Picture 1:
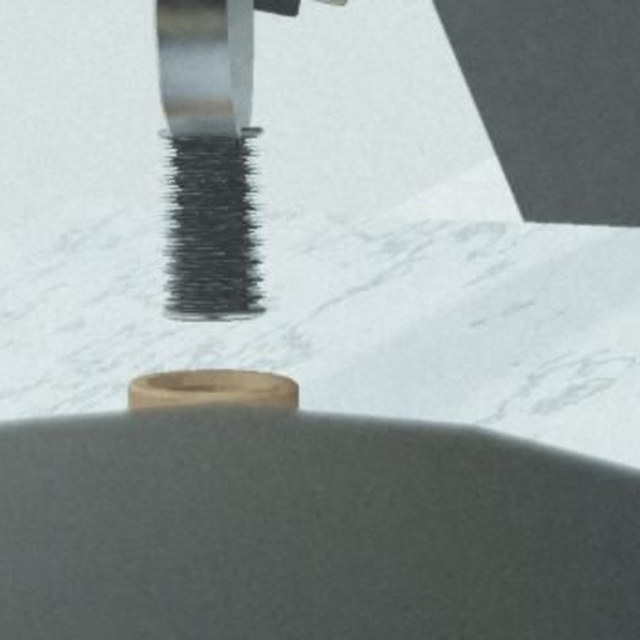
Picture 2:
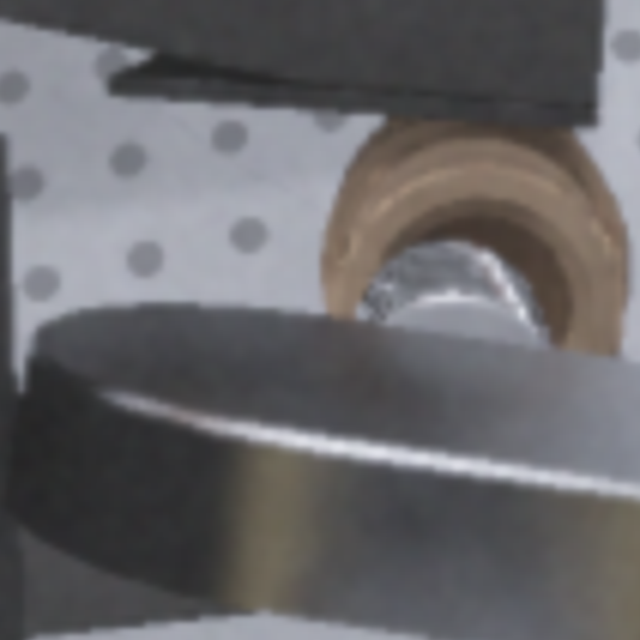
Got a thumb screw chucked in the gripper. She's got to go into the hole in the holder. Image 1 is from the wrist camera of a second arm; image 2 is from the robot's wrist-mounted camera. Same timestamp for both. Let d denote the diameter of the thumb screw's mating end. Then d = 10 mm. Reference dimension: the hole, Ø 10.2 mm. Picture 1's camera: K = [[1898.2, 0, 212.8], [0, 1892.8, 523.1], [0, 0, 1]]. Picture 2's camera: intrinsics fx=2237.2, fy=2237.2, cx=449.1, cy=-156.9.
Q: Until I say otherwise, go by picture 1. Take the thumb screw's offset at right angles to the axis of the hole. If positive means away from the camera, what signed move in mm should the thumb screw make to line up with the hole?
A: +2 mm
